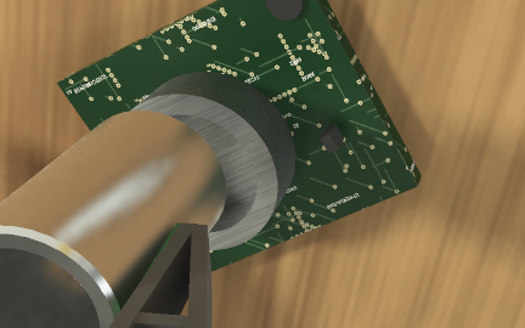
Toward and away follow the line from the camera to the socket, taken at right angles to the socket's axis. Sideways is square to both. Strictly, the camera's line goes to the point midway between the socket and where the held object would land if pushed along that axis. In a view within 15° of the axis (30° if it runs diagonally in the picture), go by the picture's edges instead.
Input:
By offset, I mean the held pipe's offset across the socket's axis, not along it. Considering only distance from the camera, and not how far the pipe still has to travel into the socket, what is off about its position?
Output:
It is too close to the camera
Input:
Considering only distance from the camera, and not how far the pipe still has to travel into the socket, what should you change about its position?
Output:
Move it farther from the camera
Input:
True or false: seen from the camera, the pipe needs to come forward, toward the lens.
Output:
False
